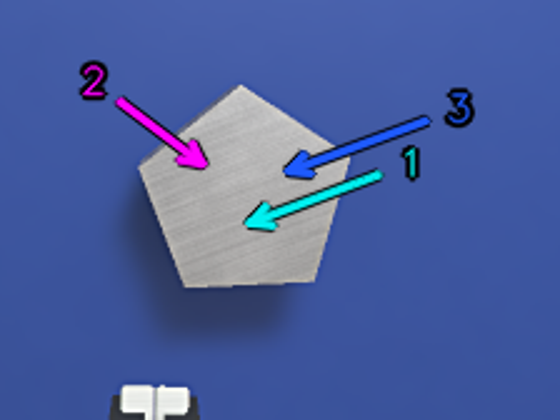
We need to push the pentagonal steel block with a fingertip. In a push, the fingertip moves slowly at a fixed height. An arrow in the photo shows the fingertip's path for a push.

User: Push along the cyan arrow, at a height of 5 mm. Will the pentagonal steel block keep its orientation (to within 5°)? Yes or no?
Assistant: No
